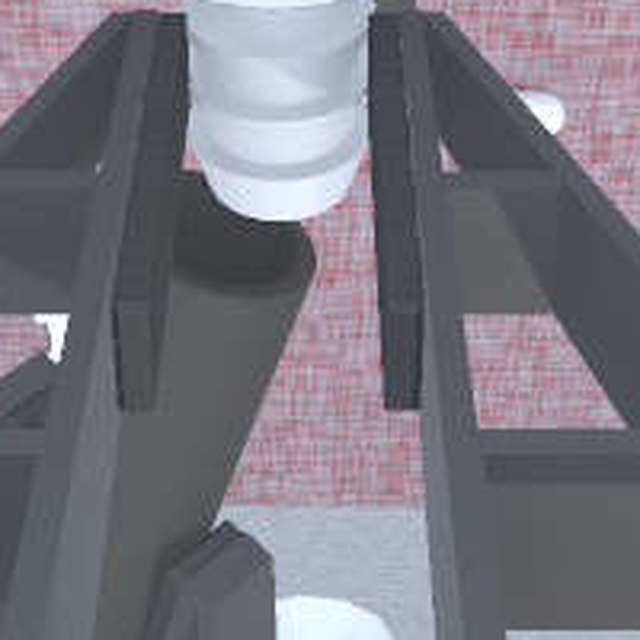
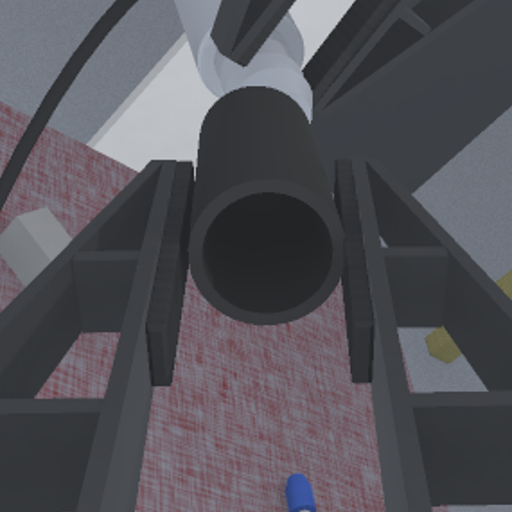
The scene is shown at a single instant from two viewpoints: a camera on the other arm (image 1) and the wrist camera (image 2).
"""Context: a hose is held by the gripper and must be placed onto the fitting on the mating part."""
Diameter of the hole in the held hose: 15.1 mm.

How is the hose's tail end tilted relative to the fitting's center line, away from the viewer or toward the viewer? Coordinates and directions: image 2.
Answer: Toward
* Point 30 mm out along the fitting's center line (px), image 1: (284, 432)
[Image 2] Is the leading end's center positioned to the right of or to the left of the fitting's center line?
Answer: Left
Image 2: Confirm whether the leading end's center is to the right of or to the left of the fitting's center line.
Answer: Left
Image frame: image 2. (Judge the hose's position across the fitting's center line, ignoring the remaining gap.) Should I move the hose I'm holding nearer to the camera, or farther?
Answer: I should move it farther.
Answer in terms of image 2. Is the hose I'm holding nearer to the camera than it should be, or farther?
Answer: It's nearer than it should be.
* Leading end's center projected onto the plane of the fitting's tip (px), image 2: (246, 115)
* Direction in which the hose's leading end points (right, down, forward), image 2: [-0.08, -0.29, 0.95]
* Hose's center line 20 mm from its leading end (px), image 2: (260, 179)
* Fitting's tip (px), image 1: (280, 174)
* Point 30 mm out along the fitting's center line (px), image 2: (326, 227)
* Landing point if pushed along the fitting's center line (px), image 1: (212, 157)
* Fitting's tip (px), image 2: (279, 120)
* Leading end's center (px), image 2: (255, 140)
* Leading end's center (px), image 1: (215, 230)
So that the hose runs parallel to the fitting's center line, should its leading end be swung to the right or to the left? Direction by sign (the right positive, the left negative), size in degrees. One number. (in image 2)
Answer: -4
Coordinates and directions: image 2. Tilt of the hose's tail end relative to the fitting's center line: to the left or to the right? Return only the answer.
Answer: Left
